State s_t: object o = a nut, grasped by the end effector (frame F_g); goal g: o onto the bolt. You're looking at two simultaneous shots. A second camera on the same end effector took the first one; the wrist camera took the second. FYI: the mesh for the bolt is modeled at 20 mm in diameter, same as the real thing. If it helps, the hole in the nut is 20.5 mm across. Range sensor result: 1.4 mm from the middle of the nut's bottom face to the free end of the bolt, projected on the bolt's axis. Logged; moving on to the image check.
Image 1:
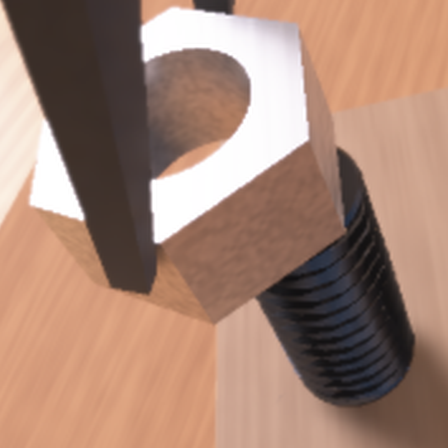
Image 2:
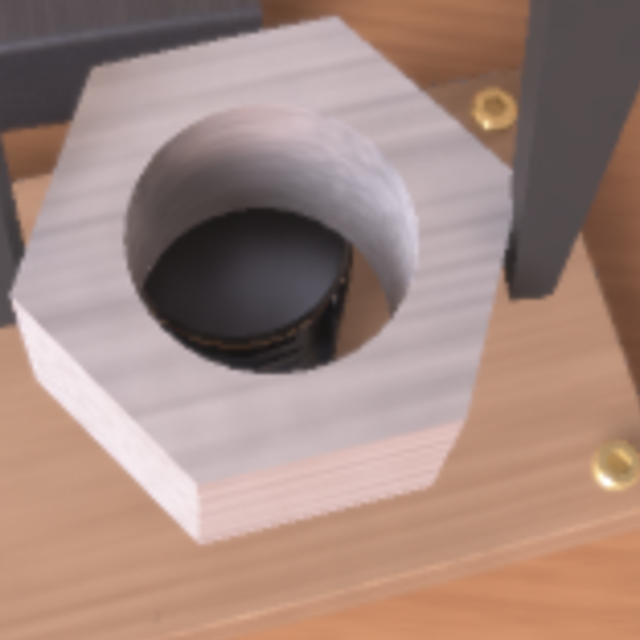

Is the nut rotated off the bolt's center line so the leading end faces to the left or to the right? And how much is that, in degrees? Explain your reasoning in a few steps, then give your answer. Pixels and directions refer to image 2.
Leading end at [263, 324]
10 mm back along its center line: [267, 274]
If it were straight, that would be at [265, 274]
The difference has a component of 2.5 px to the right
At about 13.6 px/mm, that's 2.5 / 13.6 = 0.2 mm
Its tail end leans asin(0.2 / 10) = 1° that way, so its leading end points to the left
=> 1° left
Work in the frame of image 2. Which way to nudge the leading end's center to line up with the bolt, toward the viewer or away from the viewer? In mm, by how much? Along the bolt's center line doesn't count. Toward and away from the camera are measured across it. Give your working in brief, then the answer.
Image 2: leading end at [263, 324], bolt at [235, 232]
Image 1: leading end at [216, 201], bolt at [286, 193]
Let g be the gap along the axis, d the offset away from image 2's camera, and s the offset to the right in image 2
s ≈ 2.4 mm
In image 2 it looks -7.2 mm out along the axis: 0.42 g + 0.91 d - 0.02 s = -7.2
In image 1 it looks 2.7 mm out along the axis: 0.68 g - 0.38 d - 0.63 s = 2.7
Solving: g = 1.4 mm, d = -8.5 mm
=> 8.5 mm away
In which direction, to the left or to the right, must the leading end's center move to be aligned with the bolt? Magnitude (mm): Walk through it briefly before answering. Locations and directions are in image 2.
Leading end at [263, 324], bolt at [235, 232]
Gap along the axis ≈ 1.4 mm
Pushed straight on, it lands at [262, 331]
Its miss has a component of 28.8 px to the right
Scale that way ≈ 12.25 px/mm
Offset = 28.8 / 12.25 = 2.4 mm
=> 2.4 mm left
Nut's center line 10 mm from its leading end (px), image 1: [187, 150]
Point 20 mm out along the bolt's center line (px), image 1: [236, 80]
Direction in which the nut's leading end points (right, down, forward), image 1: [0.36, 0.57, 0.74]
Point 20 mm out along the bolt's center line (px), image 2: [235, 112]
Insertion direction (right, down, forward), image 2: [-0.02, 0.30, 0.95]
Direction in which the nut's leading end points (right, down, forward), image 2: [-0.04, 0.30, 0.95]
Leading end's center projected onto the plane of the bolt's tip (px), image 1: [219, 207]
